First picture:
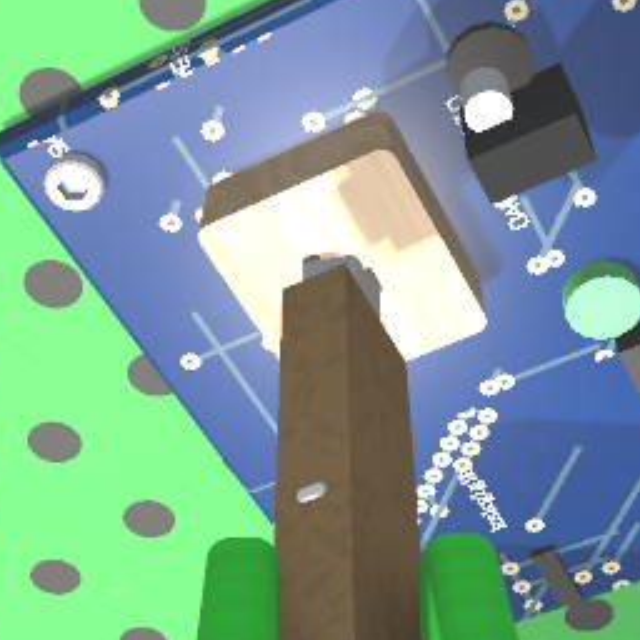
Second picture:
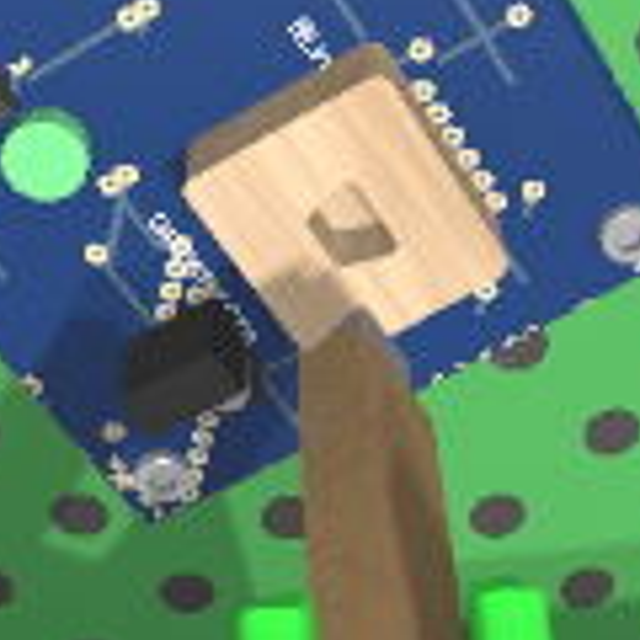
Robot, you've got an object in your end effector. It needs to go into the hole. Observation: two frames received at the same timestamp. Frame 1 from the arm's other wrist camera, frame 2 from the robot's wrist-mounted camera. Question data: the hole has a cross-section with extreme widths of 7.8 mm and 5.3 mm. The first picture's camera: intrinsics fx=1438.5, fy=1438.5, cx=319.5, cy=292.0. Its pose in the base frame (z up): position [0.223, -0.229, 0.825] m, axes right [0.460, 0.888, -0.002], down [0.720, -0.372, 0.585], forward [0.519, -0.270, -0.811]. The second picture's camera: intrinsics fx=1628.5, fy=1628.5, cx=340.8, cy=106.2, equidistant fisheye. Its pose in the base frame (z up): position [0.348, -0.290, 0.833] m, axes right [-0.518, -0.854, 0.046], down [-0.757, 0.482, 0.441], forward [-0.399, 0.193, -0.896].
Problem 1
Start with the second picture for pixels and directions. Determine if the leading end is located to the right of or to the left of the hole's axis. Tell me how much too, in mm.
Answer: 0.1 mm right
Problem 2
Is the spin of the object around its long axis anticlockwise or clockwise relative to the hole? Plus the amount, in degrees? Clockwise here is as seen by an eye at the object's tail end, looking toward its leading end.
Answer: 0 deg
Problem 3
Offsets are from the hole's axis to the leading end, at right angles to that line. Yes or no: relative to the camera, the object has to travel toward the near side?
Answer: Yes
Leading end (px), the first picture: (344, 284)
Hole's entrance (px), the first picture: (345, 280)
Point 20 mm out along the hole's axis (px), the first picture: (348, 431)
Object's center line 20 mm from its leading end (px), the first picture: (348, 450)
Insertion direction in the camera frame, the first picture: [0.00, -0.59, 0.81]
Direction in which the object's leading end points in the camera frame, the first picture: [0.00, -0.58, 0.81]
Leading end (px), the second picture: (362, 345)
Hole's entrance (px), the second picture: (349, 229)
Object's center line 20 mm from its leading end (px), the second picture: (378, 514)
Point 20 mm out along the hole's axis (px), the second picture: (364, 376)
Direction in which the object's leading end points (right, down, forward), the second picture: [-0.04, -0.44, 0.90]
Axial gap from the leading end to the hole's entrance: 8.3 mm
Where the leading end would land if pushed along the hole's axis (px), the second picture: (356, 287)
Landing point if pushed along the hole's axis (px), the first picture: (343, 227)
